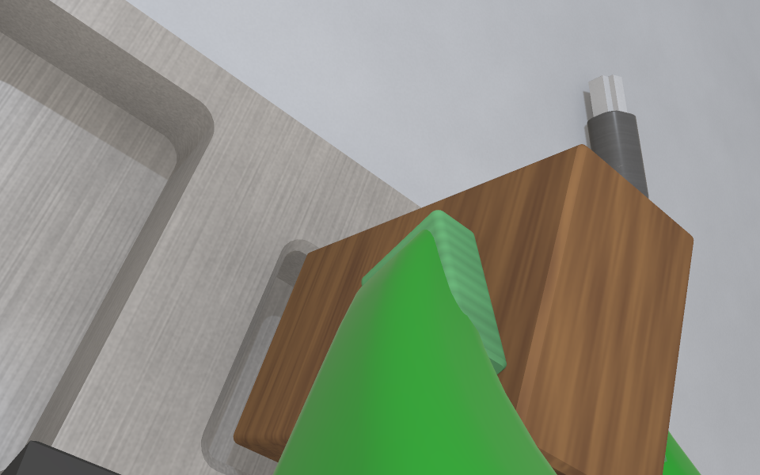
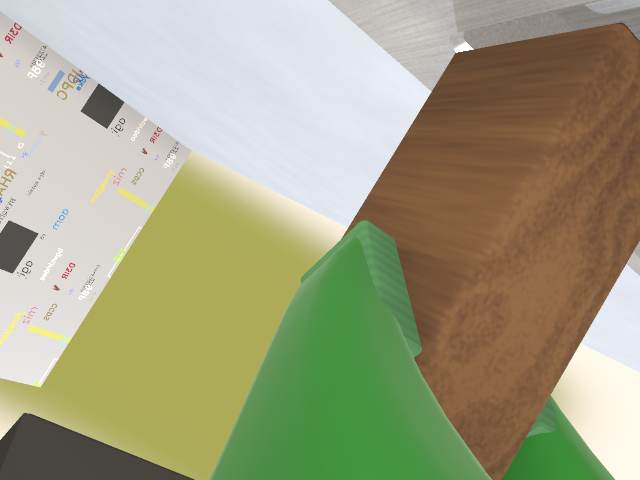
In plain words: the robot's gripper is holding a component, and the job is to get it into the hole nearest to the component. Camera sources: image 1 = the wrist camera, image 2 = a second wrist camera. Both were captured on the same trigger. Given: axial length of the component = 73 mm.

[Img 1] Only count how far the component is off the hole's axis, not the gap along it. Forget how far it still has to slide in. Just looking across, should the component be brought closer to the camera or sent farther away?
closer

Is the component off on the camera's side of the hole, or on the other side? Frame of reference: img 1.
the other side

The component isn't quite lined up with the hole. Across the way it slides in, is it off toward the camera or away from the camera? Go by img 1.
away

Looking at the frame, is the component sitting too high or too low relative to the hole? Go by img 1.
Too high
